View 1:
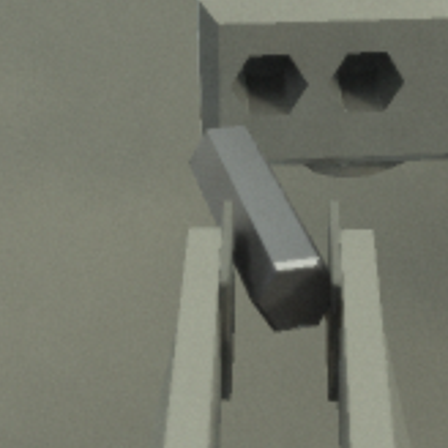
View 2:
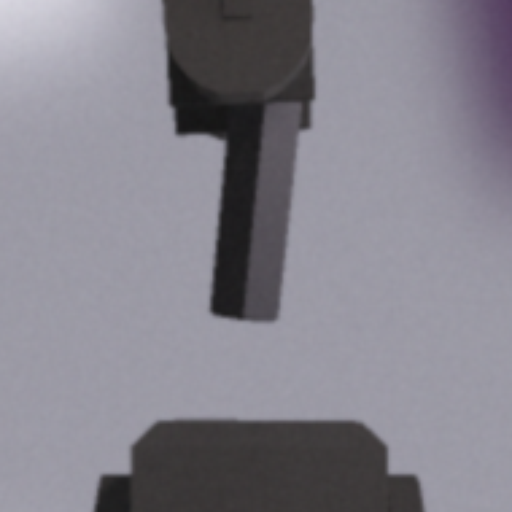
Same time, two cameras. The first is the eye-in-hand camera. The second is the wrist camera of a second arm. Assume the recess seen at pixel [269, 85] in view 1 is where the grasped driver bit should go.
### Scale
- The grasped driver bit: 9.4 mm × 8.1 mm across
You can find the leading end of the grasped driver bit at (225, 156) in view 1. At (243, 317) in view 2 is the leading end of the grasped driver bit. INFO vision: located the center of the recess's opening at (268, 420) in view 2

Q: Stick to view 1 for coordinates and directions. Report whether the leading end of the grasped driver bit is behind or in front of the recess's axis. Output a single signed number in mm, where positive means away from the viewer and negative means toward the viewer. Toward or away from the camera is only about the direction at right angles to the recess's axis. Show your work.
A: View 1: tip at (225, 156), recess at (269, 85)
View 2: tip at (243, 317), recess at (268, 420)
Let g be the gap along the axis, d the offset away from view 1's camera, and s the offset to the right in view 1
s ≈ -6.5 mm
In view 1 it looks 7.7 mm out along the axis: 0.48 g + 0.88 d + 0.03 s = 7.7
In view 2 it looks 12.1 mm out along the axis: 1.0 g = 12.1
Solving: g = 12.1 mm, d = 2.4 mm
=> 2.4
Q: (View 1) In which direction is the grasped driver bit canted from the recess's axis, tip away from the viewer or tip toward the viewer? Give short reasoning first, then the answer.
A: Tip at (225, 156)
30 mm back along its center line: (285, 274)
If it were straight, that would be at (237, 303)
The difference has a component of 20.1 px toward the viewer
At about 7.69 px/mm, that's 20.1 / 7.69 = 2.6 mm
Its tail end leans asin(2.6 / 30) = 5° that way, so its tip points away from the viewer
=> away
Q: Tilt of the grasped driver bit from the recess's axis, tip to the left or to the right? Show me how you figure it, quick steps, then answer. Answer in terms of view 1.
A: Tip at (225, 156)
30 mm back along its center line: (285, 274)
If it were straight, that would be at (237, 303)
The difference has a component of 50.5 px to the right
At about 9.56 px/mm, that's 50.5 / 9.56 = 5.3 mm
Its tail end leans asin(5.3 / 30) = 10° that way, so its tip points to the left
=> left
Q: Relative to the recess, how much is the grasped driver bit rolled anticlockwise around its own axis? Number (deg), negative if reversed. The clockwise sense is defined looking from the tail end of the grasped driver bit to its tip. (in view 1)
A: 0
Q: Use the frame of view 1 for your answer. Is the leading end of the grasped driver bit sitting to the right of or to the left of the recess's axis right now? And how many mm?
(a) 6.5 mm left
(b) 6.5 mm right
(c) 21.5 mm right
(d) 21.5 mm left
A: a
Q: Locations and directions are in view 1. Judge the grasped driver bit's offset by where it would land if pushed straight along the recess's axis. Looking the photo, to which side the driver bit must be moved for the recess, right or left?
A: Right
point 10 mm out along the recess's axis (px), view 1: (275, 124)
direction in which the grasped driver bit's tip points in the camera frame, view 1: [-0.25, -0.48, 0.84]
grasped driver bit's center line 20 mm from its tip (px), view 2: (261, 143)
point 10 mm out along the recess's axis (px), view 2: (269, 332)
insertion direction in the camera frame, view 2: [0.00, 1.00, 0.07]
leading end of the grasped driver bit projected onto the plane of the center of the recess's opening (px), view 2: (243, 419)
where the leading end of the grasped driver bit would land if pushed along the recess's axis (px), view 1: (221, 107)
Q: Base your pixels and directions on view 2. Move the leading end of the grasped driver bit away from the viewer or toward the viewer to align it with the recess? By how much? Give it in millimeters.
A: toward, 6.2 mm
